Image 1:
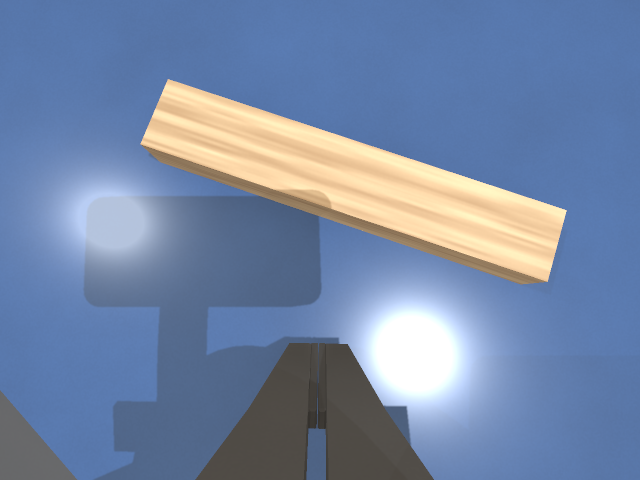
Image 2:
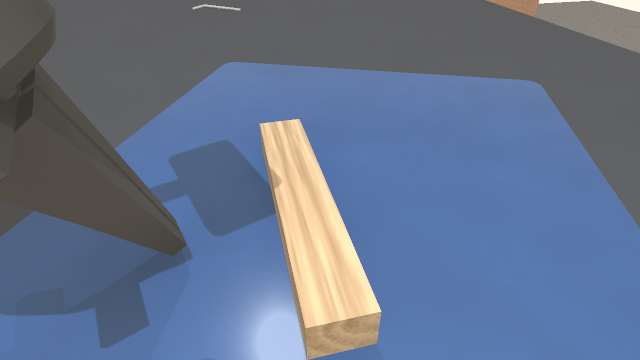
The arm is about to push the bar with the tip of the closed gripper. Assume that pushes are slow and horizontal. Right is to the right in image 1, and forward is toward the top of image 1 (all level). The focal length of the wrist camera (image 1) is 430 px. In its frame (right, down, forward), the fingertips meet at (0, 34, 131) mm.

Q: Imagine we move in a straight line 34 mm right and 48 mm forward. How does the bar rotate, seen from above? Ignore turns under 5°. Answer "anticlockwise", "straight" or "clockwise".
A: anticlockwise

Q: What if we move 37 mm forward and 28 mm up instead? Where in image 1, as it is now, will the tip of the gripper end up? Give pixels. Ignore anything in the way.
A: (318, 212)

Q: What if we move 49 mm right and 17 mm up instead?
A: (503, 357)
